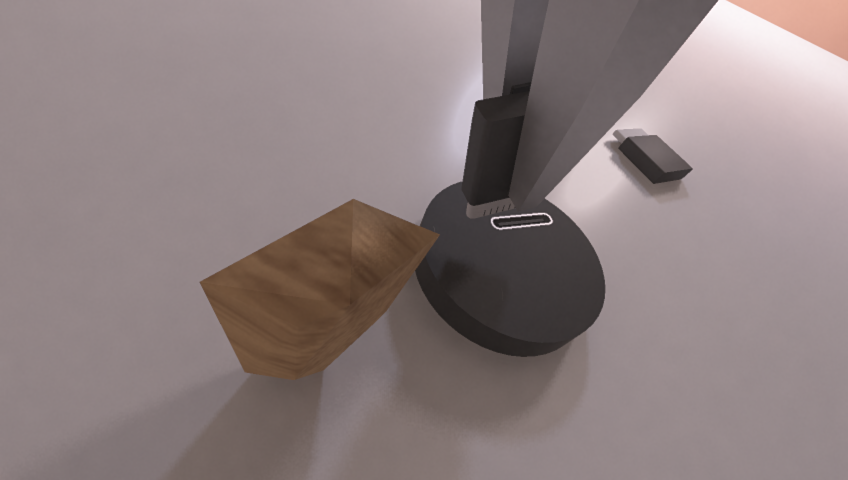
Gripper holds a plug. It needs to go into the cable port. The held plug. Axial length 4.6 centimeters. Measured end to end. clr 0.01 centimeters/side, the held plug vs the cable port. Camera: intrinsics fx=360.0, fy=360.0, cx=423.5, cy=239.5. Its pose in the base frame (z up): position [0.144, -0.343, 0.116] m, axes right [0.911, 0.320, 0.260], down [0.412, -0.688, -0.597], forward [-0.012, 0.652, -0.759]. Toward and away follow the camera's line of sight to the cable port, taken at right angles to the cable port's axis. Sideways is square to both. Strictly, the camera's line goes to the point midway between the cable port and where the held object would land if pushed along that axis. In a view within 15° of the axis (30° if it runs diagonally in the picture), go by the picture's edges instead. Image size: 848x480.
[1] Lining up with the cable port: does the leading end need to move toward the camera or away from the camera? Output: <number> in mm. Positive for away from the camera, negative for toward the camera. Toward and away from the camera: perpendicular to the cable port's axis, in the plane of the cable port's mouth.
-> 14
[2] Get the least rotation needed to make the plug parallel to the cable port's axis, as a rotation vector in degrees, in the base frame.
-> [-7, 12, 0]
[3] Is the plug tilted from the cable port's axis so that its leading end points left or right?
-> right
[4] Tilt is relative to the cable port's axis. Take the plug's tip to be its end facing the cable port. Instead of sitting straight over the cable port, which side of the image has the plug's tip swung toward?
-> Right
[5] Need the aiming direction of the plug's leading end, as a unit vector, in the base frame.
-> [0.21, 0.12, -0.97]
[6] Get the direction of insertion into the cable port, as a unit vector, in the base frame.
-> [0.00, 0.00, -1.00]
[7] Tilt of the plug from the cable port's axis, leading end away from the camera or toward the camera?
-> away
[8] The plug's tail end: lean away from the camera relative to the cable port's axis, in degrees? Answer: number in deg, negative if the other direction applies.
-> -9.9
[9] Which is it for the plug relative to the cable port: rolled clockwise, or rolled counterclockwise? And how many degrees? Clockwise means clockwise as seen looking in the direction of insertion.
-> 0.3 degrees clockwise
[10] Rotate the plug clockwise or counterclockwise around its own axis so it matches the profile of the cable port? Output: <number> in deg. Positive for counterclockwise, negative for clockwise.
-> 0.3
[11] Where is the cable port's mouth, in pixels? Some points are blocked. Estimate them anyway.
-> [522, 220]
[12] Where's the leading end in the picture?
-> [502, 206]
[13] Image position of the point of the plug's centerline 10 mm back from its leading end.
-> [507, 188]
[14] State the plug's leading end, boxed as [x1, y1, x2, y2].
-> [465, 195, 537, 218]
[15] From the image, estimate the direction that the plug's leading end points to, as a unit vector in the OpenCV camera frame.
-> [-0.02, 0.58, 0.81]
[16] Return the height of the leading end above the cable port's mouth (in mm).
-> 12
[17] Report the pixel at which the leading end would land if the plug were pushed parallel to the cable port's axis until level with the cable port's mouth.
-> [489, 226]
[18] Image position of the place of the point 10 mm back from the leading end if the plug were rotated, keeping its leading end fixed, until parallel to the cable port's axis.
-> [514, 188]
